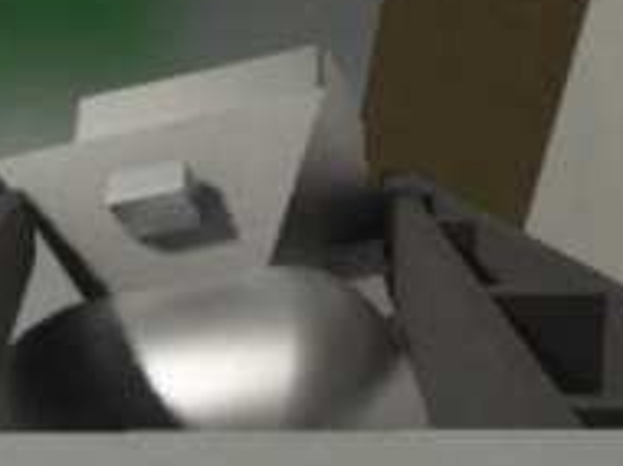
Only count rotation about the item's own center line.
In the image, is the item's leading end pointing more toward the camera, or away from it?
Away
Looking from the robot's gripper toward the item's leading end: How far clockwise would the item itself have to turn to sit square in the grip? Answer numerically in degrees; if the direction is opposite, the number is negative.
21
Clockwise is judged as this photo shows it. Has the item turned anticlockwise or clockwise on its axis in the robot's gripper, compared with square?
Anticlockwise
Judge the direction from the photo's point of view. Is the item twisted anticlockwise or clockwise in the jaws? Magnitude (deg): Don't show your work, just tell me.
21° anticlockwise
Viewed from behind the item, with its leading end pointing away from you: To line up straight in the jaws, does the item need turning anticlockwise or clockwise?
Clockwise
